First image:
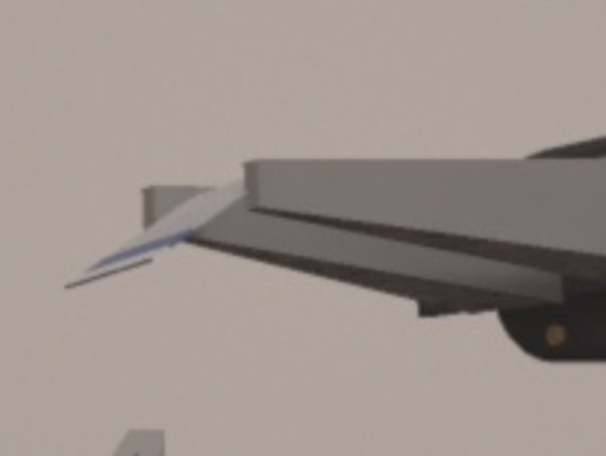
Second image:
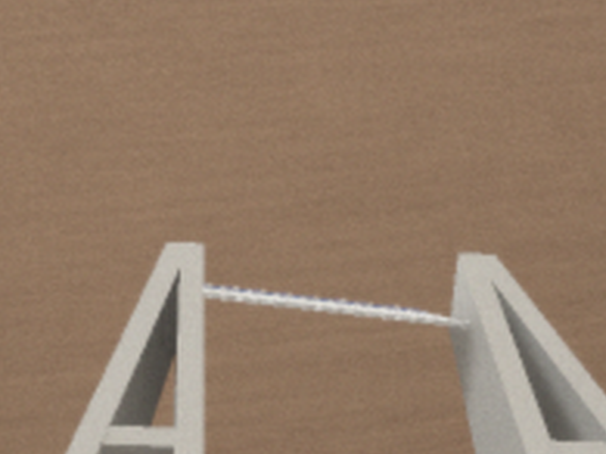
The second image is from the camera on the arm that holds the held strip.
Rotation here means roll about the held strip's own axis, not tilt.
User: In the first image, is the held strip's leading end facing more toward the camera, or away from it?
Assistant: toward

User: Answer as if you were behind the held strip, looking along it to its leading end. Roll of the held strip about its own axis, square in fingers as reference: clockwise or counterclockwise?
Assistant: clockwise

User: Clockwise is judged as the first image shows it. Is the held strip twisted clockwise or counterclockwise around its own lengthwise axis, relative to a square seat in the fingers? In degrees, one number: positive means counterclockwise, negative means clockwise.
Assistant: 4

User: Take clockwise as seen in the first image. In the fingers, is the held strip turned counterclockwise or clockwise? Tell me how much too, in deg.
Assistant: 4 degrees counterclockwise

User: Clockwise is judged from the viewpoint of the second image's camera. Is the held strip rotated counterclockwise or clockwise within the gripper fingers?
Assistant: clockwise
